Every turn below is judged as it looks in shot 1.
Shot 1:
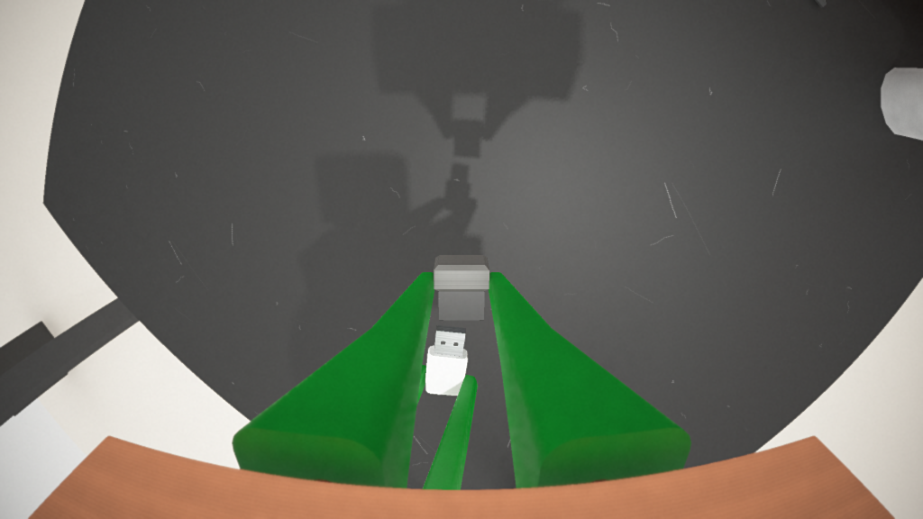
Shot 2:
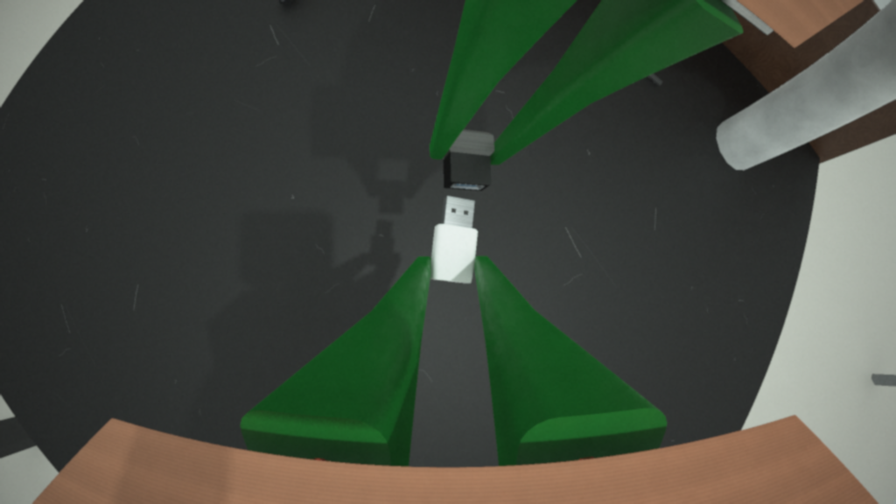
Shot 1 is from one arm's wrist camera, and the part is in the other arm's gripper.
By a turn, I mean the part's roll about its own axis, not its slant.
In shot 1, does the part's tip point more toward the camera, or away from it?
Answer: Toward

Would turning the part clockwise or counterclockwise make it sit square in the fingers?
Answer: Clockwise

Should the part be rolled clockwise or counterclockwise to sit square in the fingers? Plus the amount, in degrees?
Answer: 18° clockwise
